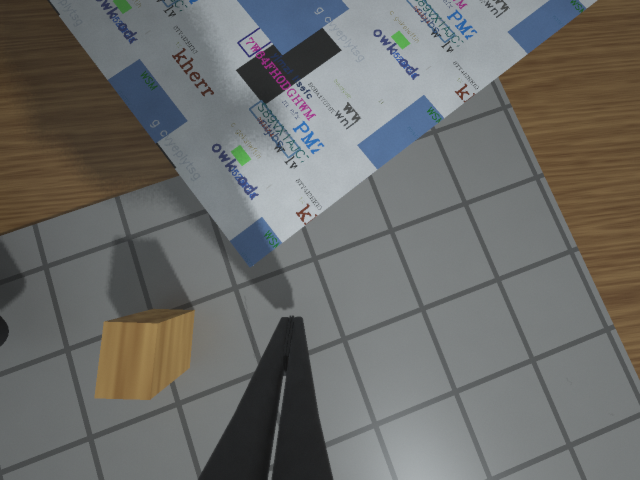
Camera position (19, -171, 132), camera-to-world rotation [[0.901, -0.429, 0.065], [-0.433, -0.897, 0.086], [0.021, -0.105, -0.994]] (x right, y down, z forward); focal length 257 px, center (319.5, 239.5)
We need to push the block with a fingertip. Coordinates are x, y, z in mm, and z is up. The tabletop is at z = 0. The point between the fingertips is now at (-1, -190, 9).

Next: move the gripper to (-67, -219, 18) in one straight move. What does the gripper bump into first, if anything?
Nothing
